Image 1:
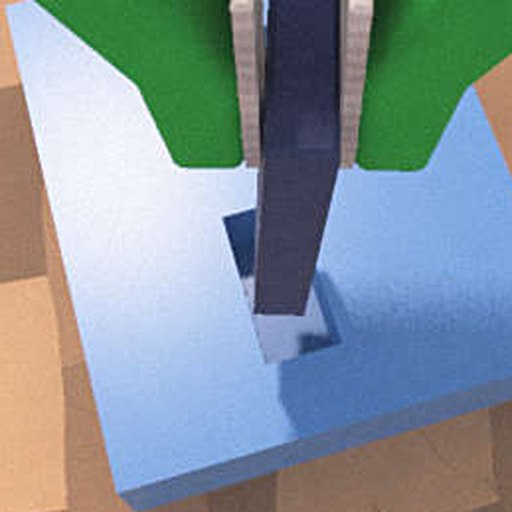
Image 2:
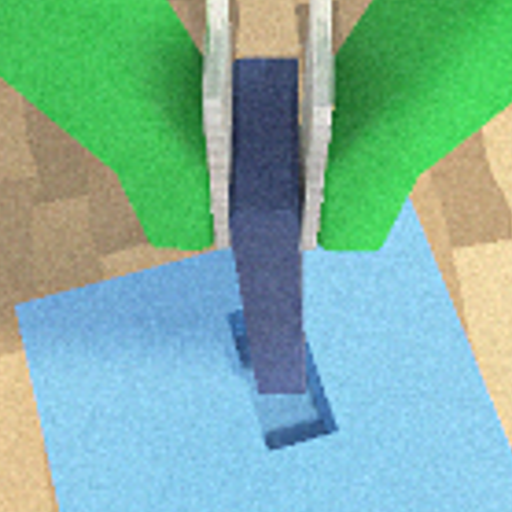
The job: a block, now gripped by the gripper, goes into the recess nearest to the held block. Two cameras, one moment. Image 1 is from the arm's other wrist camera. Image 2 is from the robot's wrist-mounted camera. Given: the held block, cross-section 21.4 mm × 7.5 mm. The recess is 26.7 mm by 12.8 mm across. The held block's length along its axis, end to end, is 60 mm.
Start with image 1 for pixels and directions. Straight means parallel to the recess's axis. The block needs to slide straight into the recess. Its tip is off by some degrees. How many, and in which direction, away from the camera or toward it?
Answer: 1.9 degrees, away from the camera.
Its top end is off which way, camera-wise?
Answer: Toward the camera.
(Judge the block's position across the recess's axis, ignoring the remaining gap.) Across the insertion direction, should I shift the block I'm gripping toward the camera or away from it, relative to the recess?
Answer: I should shift it away from the camera.
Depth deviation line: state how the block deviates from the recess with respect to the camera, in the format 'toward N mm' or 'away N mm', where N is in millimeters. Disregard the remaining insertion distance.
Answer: toward 1.0 mm
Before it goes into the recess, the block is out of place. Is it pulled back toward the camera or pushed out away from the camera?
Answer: Pulled back
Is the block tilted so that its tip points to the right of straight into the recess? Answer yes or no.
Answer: no
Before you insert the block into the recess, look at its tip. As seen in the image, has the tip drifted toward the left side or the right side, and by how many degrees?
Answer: The left side, 2.9 degrees
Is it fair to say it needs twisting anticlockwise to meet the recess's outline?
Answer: Yes
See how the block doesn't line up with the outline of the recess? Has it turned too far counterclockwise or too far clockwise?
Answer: clockwise
